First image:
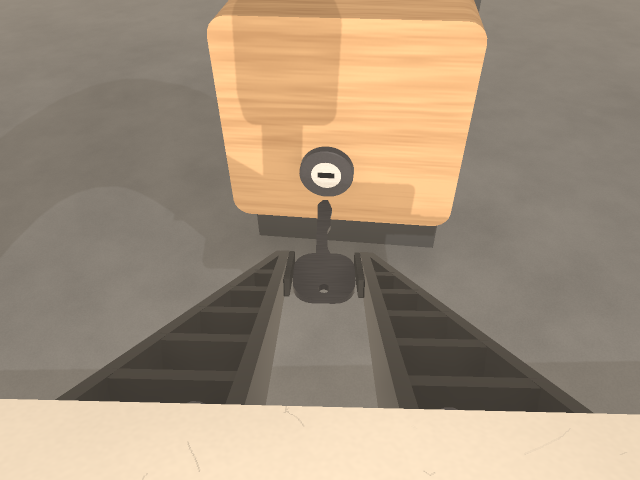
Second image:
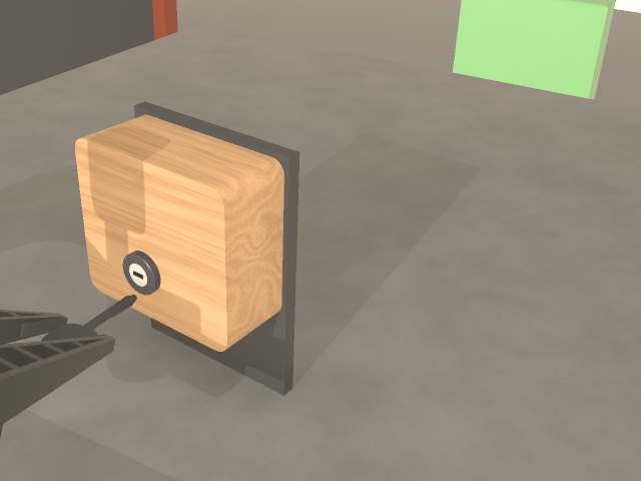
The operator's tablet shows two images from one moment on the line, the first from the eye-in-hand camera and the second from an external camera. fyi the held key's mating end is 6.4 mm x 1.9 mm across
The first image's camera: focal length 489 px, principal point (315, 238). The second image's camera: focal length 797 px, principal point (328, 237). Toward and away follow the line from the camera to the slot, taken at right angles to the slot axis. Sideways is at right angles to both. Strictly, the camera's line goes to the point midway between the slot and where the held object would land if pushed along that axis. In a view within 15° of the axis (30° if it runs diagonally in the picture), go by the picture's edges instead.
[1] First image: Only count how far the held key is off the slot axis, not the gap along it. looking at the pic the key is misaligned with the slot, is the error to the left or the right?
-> to the right
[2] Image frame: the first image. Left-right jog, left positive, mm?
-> 1.8 mm
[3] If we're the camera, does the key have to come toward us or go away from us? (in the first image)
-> toward us
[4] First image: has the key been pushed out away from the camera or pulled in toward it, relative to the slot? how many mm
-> pushed out away from the camera, 11.0 mm
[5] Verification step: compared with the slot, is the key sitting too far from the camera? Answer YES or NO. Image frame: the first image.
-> YES
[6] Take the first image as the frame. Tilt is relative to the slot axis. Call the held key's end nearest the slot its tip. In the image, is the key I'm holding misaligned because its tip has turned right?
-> No
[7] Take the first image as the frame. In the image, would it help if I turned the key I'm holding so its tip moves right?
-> Yes
